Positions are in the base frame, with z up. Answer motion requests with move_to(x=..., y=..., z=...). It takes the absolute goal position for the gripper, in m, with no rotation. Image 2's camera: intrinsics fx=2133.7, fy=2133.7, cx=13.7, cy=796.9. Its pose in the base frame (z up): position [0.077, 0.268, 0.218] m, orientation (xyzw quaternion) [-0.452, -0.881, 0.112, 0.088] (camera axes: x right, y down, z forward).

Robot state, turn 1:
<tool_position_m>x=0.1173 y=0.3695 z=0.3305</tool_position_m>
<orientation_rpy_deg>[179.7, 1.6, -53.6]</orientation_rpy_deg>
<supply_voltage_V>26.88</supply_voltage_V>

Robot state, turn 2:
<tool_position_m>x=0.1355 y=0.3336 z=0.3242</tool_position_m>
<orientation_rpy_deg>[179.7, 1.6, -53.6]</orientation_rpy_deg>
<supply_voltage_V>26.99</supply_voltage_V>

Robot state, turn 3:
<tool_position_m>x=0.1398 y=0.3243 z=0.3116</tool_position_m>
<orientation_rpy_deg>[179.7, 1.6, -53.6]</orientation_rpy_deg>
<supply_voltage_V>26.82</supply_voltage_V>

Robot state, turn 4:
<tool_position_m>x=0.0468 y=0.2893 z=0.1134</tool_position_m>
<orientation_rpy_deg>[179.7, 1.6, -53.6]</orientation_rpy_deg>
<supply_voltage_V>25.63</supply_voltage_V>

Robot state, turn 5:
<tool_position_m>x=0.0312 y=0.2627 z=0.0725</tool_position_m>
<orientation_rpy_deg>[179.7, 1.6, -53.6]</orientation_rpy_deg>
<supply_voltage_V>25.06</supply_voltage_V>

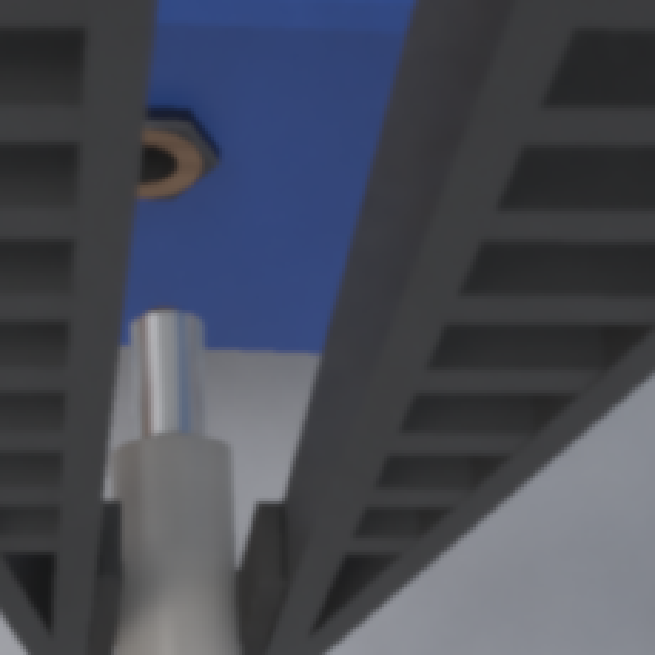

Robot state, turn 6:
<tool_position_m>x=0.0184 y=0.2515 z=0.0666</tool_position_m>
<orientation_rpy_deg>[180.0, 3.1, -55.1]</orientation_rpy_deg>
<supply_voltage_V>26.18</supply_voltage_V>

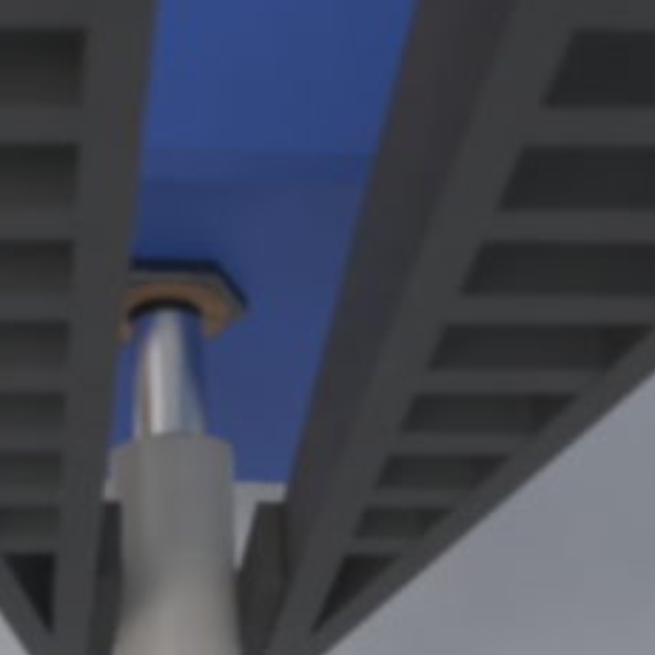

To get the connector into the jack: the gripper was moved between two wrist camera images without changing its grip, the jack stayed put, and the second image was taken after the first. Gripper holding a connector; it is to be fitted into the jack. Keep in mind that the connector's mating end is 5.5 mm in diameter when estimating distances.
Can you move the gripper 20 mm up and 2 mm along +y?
move_to(x=0.0184, y=0.2535, z=0.0866)
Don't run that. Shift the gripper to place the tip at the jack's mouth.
move_to(x=0.0181, y=0.2512, z=0.0659)
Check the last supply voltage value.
26.18 V
